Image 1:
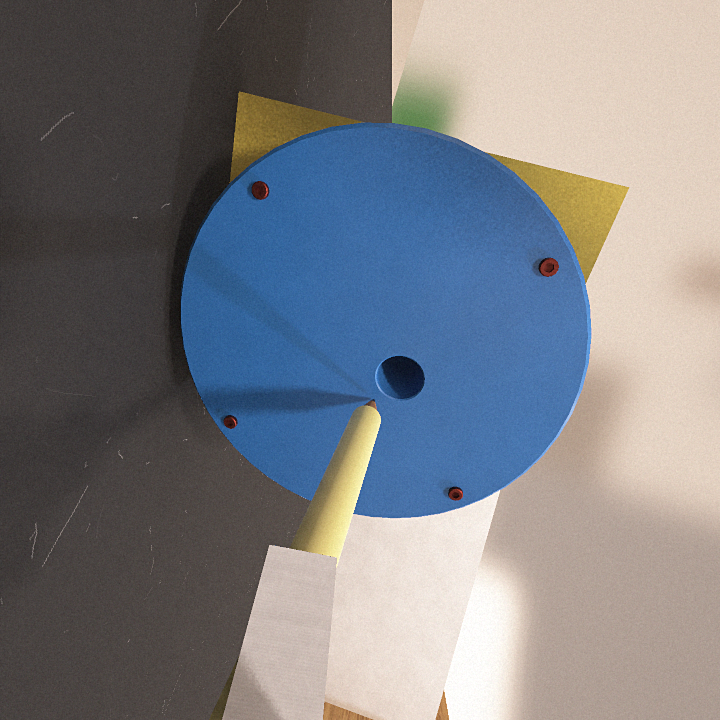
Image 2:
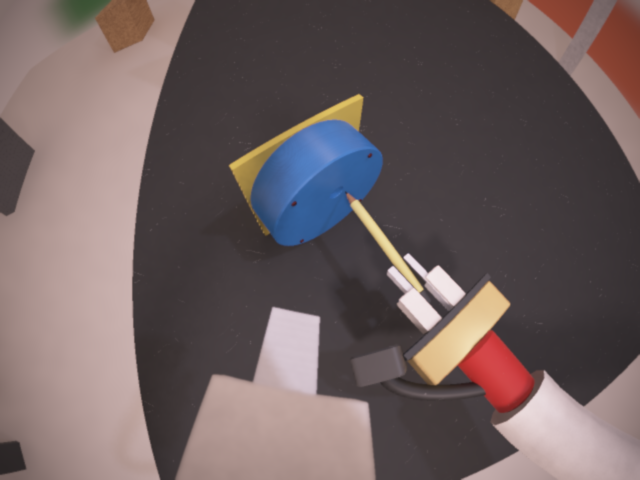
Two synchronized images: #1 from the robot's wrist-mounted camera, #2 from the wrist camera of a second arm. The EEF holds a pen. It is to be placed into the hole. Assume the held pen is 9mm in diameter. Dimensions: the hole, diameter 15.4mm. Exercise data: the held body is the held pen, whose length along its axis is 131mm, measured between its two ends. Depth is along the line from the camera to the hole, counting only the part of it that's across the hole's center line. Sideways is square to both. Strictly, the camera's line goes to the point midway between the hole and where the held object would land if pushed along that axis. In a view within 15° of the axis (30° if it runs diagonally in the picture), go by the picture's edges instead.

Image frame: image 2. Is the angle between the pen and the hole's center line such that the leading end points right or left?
Right
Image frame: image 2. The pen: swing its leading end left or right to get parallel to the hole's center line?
Left
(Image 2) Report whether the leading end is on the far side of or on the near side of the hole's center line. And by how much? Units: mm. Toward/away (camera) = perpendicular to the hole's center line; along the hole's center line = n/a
Far side, 9.5 mm
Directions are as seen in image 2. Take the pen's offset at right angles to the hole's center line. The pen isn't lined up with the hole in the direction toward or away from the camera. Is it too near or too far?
Too far
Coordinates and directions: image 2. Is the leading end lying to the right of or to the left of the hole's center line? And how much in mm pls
Right, 6.7 mm
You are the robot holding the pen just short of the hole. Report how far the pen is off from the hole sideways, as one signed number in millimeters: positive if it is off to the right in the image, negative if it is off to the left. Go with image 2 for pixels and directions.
+6.7 mm
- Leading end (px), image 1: (373, 400)
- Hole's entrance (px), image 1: (399, 378)
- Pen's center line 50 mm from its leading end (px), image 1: (341, 483)
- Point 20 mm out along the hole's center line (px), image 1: (391, 406)
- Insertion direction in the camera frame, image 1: [0.19, -0.36, 0.91]
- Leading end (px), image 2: (345, 191)
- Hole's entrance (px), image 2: (336, 192)
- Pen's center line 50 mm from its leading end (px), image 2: (375, 231)
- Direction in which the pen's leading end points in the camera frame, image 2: [-0.53, -0.79, 0.31]
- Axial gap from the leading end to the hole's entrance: 1.2 mm
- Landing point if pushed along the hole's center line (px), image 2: (344, 190)
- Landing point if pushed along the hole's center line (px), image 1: (374, 398)
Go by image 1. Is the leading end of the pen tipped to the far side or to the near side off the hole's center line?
Far side
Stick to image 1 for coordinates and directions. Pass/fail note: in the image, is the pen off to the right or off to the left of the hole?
Off to the left
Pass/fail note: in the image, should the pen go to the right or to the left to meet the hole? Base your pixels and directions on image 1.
To the right
